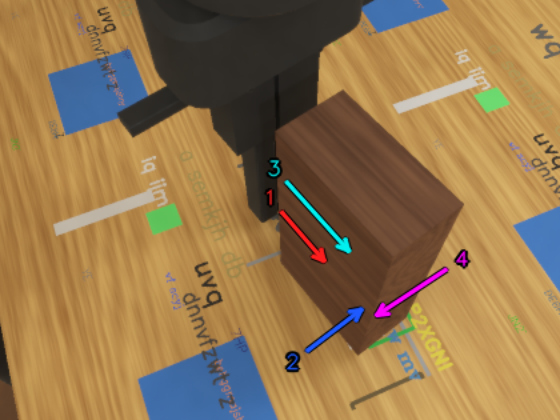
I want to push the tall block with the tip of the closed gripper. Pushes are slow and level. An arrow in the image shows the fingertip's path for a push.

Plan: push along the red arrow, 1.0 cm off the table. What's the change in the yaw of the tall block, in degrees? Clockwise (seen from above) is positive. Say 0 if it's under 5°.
0
